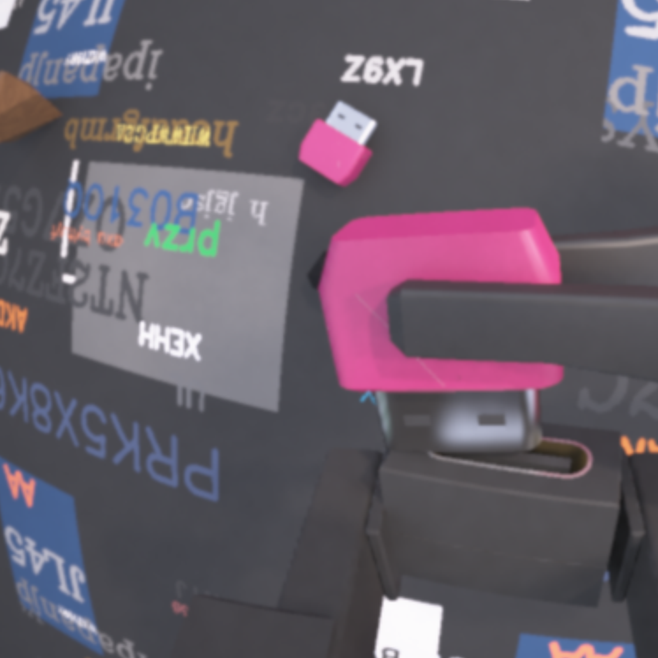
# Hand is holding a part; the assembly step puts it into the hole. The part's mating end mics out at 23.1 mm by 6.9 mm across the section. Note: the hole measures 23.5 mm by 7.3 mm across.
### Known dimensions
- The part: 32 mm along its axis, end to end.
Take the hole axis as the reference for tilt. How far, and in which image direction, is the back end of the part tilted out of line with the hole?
5° to the left

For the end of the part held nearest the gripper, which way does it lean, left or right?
left

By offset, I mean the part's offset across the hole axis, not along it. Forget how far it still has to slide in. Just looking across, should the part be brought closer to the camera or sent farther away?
closer

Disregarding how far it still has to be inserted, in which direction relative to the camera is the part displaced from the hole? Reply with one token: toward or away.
away

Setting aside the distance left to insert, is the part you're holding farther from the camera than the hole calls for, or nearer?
Farther

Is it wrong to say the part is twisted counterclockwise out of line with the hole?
No

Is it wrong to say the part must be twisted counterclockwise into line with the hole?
Yes

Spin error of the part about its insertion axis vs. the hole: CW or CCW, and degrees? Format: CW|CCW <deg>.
CCW 8

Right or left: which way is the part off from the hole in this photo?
It's off to the left.

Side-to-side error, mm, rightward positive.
-6.5 mm

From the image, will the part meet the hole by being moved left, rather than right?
No
